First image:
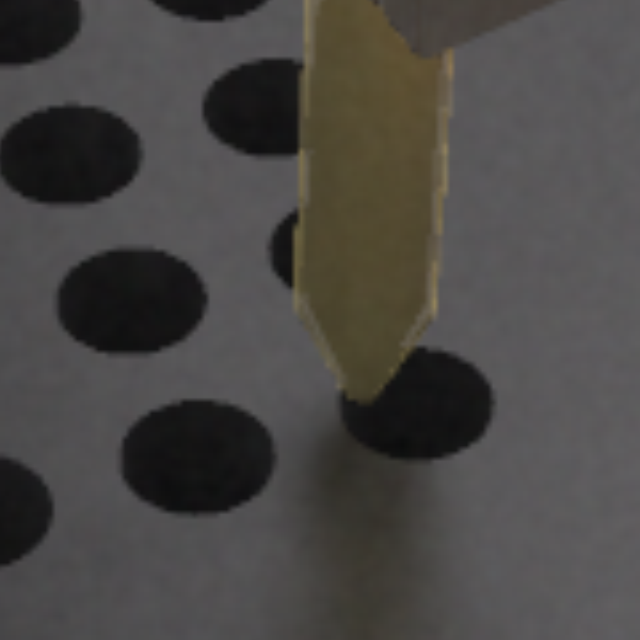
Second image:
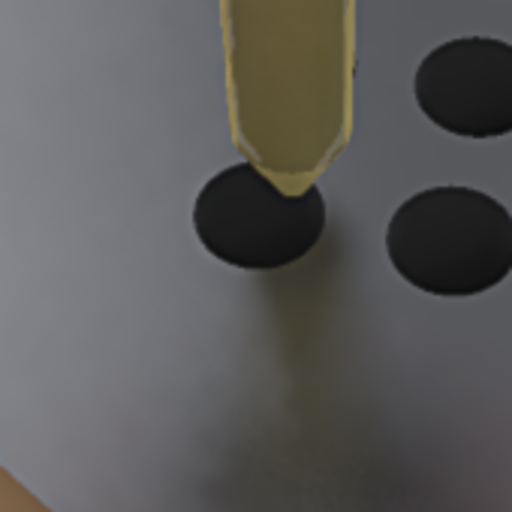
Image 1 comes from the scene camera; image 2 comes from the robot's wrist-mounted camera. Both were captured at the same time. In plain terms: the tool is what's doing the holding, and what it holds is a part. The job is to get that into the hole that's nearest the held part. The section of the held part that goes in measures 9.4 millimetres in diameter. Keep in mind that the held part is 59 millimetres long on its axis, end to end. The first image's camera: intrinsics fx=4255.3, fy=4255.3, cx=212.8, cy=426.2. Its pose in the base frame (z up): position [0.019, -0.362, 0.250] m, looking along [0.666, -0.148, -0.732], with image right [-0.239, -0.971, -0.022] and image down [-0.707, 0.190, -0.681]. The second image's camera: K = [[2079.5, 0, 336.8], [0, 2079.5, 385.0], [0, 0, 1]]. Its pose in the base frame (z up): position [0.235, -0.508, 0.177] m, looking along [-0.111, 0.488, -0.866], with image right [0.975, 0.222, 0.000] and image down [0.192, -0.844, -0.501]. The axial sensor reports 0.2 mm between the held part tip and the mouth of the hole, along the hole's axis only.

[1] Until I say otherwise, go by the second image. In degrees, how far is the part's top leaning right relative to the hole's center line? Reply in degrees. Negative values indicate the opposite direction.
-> 0
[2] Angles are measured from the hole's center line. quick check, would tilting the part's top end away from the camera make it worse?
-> no
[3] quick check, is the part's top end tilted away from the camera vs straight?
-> no
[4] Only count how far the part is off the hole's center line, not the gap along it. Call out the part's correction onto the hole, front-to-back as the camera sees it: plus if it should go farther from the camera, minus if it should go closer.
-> -3 mm
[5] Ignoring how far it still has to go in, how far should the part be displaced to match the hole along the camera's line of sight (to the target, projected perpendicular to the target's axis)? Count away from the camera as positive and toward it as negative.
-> -3 mm
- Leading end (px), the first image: [361, 390]
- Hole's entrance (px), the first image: [416, 403]
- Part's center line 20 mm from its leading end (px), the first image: [372, 171]
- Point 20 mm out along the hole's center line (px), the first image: [420, 188]
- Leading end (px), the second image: [293, 184]
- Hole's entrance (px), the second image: [259, 214]
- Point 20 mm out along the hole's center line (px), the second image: [250, 52]
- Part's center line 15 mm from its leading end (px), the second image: [289, 70]
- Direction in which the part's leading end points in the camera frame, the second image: [0.00, 0.47, 0.88]
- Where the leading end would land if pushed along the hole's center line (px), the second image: [293, 185]
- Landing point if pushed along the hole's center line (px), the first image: [361, 392]
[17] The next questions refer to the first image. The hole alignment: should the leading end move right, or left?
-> Right
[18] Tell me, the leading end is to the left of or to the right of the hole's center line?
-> Left
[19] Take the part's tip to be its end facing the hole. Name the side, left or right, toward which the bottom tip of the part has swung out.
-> left
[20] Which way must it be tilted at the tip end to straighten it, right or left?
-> right
